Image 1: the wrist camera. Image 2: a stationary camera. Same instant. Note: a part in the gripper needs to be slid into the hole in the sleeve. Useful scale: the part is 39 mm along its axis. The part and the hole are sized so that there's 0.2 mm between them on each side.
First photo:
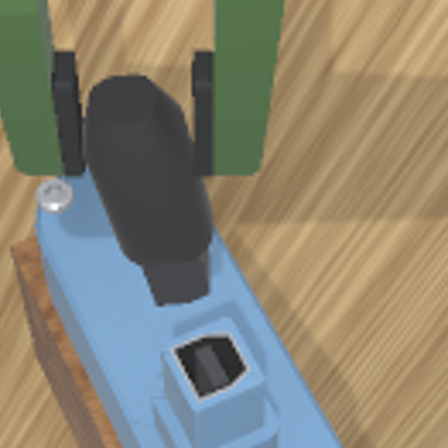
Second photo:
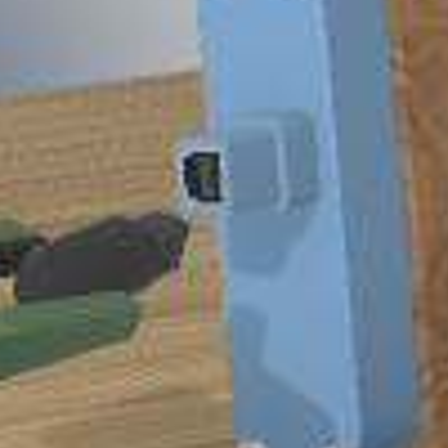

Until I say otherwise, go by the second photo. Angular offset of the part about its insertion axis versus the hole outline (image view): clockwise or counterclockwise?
clockwise

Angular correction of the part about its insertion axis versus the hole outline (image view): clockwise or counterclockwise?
counterclockwise

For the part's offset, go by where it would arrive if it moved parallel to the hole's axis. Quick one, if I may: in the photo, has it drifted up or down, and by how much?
Down, 7.5 mm

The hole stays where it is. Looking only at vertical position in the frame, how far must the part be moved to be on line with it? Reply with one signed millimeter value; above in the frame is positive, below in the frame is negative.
+7.5 mm

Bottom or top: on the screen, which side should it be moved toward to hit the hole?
top

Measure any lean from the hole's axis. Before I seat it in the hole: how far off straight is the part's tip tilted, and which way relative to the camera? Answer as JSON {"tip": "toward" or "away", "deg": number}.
{"tip": "away", "deg": 7}

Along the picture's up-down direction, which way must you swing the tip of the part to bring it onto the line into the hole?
Downward

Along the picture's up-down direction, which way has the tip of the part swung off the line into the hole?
Upward

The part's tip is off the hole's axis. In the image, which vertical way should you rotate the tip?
Down
